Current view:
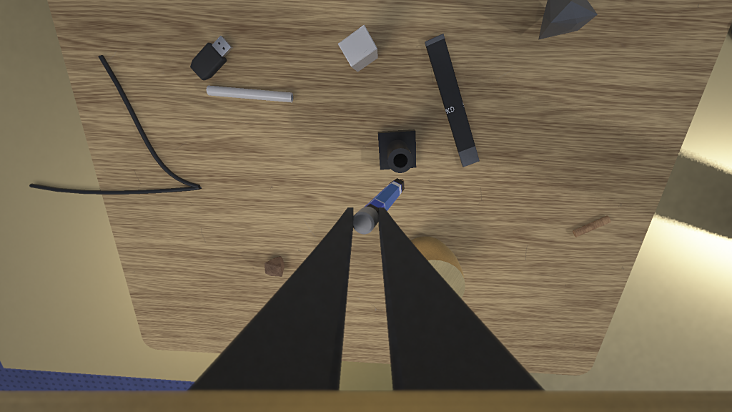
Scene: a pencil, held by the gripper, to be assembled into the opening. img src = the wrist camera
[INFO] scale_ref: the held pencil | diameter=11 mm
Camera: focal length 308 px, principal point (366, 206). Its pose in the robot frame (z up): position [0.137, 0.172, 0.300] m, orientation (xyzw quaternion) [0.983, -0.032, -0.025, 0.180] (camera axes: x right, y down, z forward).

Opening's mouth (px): (400, 160)
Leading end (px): (403, 179)
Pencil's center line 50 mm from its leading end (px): (389, 194)
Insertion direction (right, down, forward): [0.04, -0.36, 0.93]
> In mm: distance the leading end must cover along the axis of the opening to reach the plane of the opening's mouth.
Can't tell exactly from nearly end-on: about 0 to 18 mm. A look from the side would settle it.
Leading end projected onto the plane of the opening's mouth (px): (402, 175)
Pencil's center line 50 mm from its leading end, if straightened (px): (409, 201)
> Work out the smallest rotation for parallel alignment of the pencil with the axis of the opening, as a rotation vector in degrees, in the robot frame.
[6, 14, 0]
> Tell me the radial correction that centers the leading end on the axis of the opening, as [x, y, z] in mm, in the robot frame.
[-1.1, 12.6, 0.0]
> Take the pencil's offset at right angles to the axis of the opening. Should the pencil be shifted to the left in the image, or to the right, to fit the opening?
It should be shifted to the left.
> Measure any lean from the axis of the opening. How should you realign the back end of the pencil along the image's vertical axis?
Tilt it down
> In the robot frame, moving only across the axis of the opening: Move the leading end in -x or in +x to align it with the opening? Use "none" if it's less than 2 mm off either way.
none
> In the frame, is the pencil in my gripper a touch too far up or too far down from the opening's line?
down
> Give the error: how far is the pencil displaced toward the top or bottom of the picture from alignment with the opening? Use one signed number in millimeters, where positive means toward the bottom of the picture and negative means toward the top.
+12.5 mm
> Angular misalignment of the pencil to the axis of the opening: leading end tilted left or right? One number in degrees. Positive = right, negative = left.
14
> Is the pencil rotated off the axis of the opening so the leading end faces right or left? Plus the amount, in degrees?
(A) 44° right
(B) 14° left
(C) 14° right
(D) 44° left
C
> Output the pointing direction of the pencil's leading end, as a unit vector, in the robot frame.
[0.24, -0.10, -0.97]
